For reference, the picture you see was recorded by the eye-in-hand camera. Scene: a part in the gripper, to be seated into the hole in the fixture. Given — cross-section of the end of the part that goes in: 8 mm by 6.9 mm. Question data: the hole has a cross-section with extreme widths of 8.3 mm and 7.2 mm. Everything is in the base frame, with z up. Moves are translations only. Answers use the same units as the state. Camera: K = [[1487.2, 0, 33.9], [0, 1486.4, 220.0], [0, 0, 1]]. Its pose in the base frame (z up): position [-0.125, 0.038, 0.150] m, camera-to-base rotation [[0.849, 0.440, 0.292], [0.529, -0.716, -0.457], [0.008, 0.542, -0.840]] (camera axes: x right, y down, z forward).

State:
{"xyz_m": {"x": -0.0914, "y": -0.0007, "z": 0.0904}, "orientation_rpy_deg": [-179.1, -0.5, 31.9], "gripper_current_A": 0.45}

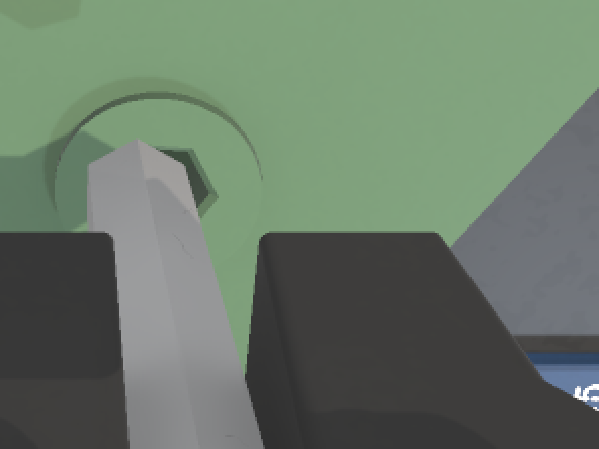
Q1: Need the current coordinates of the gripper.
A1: {"x": -0.0914, "y": -0.0007, "z": 0.0904}
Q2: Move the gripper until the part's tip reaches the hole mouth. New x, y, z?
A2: {"x": -0.0865, "y": -0.0039, "z": 0.0826}
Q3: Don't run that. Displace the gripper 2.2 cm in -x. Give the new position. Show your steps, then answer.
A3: Now at {"x": -0.0914, "y": -0.0007, "z": 0.0904}
Move by {"x": -0.0220, "y": 0.0000, "z": 0.0000}
x: -0.0914 - 0.0220 = -0.1134
y: -0.0007 + 0.0000 = -0.0007
z: 0.0904 + 0.0000 = 0.0904
=> {"x": -0.1134, "y": -0.0007, "z": 0.0904}
